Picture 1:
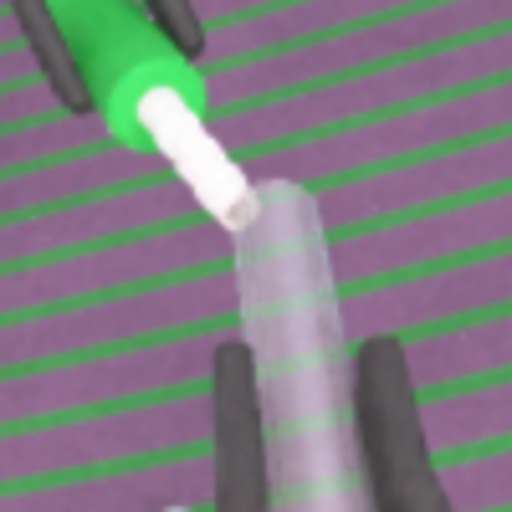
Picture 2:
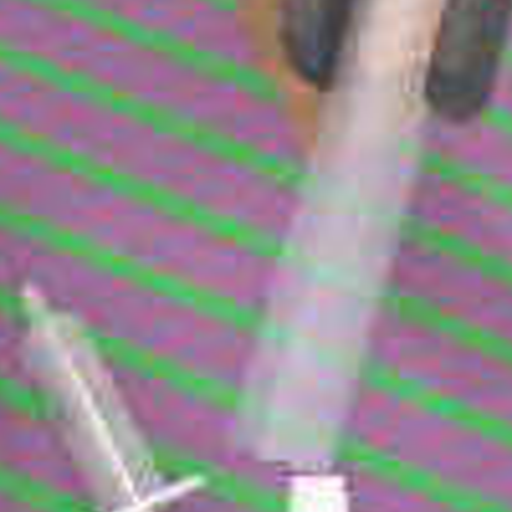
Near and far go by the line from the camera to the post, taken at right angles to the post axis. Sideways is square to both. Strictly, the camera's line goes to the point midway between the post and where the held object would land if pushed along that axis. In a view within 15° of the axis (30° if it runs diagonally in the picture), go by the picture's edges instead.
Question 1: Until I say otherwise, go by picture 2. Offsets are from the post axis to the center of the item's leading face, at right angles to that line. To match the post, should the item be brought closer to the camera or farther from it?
Closer

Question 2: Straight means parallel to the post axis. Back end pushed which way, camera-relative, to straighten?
Away from the camera.

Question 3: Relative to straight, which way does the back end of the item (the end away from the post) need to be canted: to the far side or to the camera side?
Far side

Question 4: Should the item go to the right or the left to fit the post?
It should go to the right.

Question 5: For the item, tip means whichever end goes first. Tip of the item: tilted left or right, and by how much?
Left by 18°
